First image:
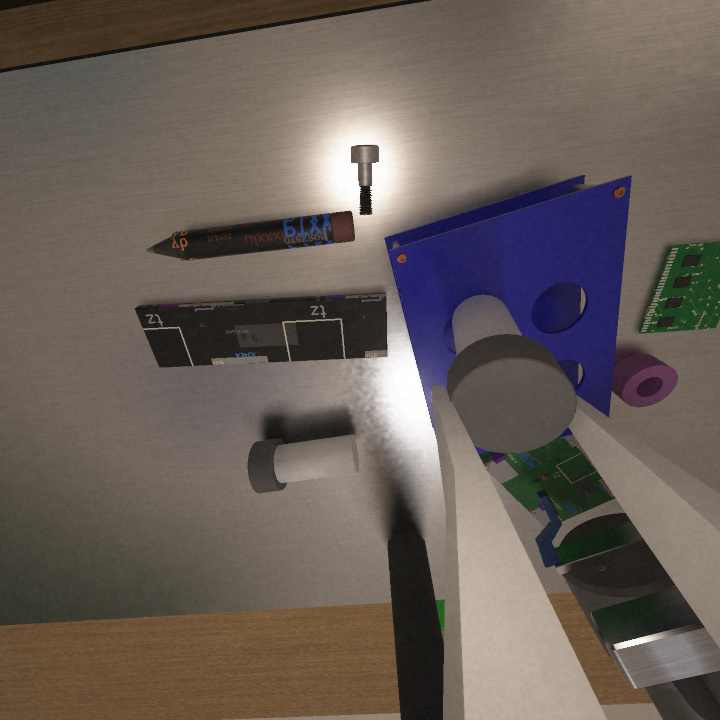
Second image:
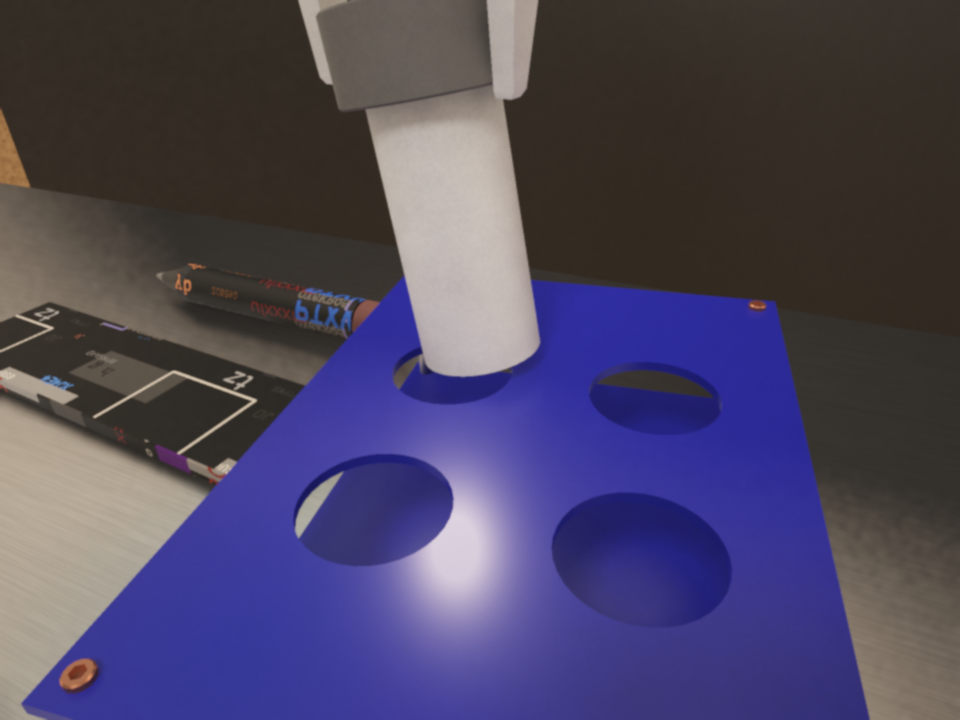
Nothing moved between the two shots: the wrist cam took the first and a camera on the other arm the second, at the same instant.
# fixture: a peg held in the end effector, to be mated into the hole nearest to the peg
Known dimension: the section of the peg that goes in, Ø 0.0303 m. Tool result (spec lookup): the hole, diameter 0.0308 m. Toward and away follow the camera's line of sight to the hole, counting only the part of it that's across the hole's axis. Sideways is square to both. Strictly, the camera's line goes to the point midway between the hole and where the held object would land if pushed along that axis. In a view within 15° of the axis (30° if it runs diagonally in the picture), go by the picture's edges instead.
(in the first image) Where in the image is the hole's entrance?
(469, 332)
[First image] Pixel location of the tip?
(479, 320)
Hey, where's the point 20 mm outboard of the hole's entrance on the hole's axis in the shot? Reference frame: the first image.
(480, 348)
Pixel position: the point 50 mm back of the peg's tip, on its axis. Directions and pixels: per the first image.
(494, 364)
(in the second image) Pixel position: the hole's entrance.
(452, 370)
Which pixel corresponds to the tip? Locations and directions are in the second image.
(482, 348)
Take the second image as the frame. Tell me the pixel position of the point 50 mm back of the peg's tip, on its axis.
(443, 152)
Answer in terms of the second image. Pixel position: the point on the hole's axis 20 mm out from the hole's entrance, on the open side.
(448, 299)
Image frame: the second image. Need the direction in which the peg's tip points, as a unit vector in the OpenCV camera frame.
[0.18, 0.89, 0.42]
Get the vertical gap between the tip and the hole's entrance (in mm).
3 mm
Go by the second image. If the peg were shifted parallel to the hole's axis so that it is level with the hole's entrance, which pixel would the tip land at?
(482, 358)
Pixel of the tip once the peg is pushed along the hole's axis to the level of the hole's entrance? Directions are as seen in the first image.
(478, 318)
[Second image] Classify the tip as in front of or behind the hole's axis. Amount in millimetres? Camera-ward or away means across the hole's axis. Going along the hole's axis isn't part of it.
Behind, 5 mm
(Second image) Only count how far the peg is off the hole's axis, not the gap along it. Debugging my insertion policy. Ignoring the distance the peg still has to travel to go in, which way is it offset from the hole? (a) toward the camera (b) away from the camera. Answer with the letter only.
b
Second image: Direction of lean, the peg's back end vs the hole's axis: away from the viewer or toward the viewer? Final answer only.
Away
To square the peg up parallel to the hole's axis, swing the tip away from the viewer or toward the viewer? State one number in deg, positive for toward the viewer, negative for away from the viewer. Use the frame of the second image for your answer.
-6.3
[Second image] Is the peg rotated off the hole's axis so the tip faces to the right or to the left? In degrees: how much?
Right, 8.5°
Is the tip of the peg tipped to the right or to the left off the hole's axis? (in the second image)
Right
